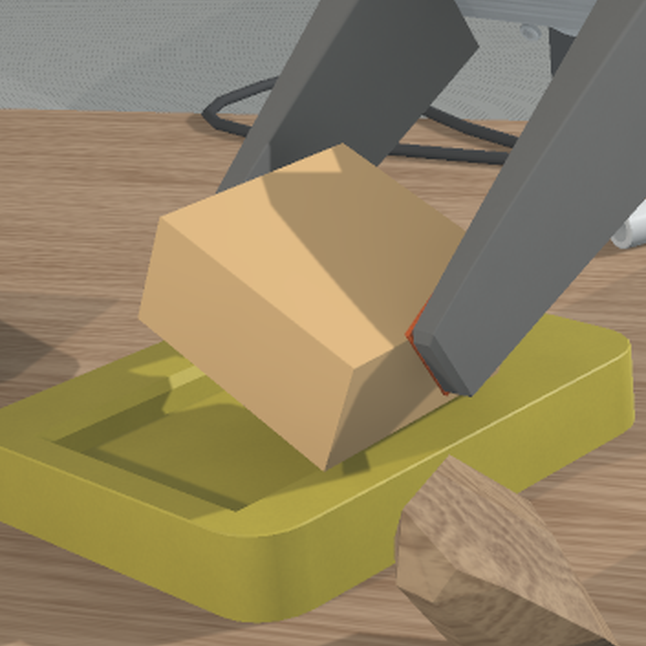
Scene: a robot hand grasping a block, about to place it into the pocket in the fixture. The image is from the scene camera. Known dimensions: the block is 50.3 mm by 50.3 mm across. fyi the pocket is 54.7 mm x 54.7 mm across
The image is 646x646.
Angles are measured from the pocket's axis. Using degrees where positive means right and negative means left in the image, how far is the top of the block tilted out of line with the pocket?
16°
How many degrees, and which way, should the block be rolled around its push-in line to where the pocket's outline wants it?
3° clockwise.
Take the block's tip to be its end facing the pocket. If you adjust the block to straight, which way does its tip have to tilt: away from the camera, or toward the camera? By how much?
Toward the camera, 19 degrees
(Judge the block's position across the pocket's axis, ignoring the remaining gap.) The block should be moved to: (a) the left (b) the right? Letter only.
a
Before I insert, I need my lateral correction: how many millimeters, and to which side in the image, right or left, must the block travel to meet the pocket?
15.6 mm, left
